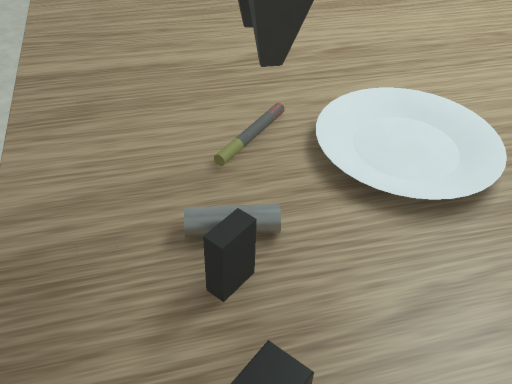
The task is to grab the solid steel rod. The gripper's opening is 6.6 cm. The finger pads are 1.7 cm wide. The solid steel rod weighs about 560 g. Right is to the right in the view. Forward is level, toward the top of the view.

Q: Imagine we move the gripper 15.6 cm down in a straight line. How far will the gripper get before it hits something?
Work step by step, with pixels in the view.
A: Path of the gripper's tip: [261, 44] to [256, 186]
Height above the table: 20.0 cm to 4.5 cm
Nothing is in the way.
Answer: All the way
